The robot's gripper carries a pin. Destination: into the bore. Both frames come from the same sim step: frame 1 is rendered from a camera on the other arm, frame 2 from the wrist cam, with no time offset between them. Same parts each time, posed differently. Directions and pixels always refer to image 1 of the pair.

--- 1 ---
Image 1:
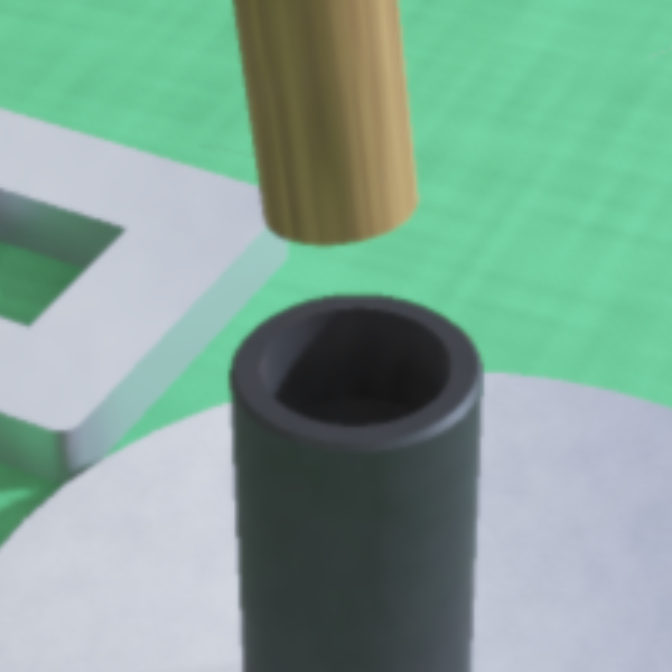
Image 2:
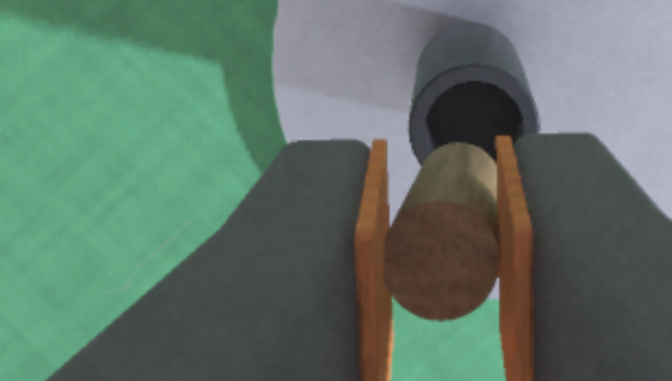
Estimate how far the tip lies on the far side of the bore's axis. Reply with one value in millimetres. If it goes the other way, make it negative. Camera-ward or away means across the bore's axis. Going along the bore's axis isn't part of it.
-2.9
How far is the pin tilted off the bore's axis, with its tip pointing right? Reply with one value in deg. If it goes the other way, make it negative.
+6
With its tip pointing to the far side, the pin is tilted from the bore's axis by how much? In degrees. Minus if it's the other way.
-7
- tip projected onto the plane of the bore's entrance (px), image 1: x=341, y=396

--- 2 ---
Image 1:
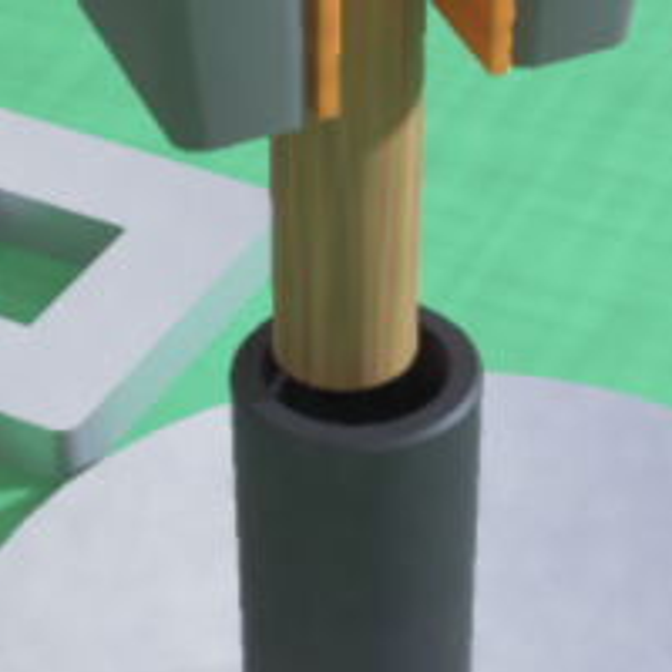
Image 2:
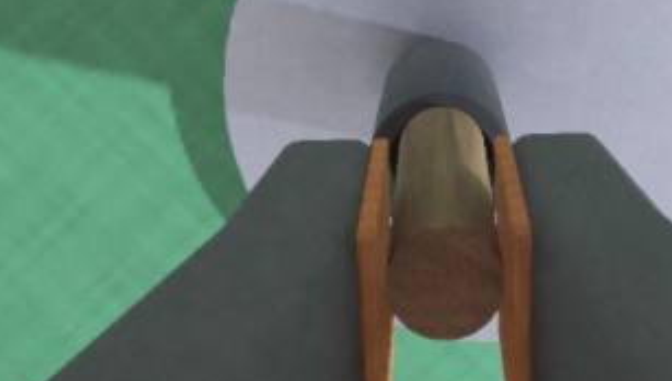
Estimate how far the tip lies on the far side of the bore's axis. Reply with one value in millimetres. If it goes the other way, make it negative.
+1.9
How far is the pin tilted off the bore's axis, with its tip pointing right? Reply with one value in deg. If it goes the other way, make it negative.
-1
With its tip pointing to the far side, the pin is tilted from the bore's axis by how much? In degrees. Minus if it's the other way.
+1
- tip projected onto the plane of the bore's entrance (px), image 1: x=344, y=346
